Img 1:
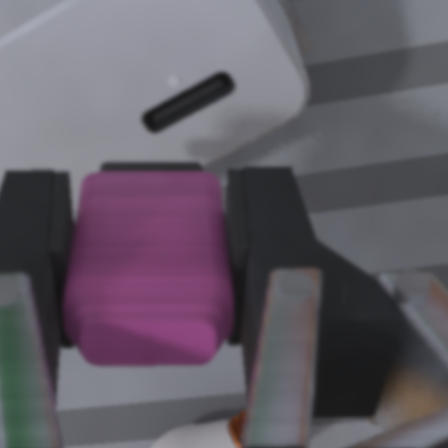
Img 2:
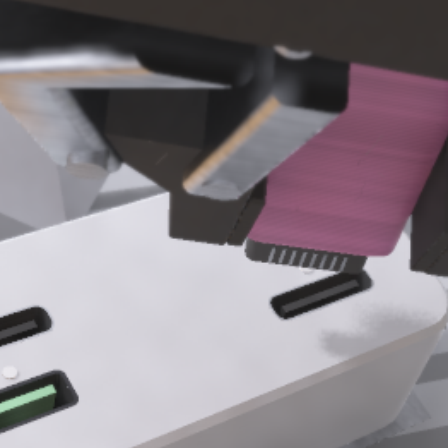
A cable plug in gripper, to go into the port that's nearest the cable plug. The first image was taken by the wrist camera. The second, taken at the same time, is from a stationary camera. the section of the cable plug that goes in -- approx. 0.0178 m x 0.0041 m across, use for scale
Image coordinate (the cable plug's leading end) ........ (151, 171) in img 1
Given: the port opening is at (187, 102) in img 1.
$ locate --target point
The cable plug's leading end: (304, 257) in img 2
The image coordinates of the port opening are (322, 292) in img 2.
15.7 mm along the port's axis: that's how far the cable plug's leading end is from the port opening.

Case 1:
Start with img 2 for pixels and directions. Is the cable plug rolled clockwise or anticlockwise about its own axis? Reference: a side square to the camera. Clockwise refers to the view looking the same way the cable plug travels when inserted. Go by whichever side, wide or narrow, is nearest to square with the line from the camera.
Anticlockwise
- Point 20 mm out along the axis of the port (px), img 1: (191, 152)
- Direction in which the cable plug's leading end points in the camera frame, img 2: [-0.32, 0.58, 0.75]
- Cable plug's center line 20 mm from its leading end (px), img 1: (150, 234)

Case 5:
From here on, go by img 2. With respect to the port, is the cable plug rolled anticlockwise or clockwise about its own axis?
Clockwise

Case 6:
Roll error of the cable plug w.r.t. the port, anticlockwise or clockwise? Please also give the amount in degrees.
31° clockwise
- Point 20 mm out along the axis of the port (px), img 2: (354, 215)

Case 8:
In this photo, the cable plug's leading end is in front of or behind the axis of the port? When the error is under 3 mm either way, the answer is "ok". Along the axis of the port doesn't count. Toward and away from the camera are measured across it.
In front

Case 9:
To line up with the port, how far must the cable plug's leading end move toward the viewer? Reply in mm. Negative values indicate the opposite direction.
-7.5
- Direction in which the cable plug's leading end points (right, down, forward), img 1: [0.00, -0.47, 0.88]
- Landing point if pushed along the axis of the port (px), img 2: (281, 317)

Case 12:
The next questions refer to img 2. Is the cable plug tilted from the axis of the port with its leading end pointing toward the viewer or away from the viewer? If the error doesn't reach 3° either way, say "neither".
neither
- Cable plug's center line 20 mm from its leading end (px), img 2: (336, 172)
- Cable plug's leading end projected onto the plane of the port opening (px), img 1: (151, 130)
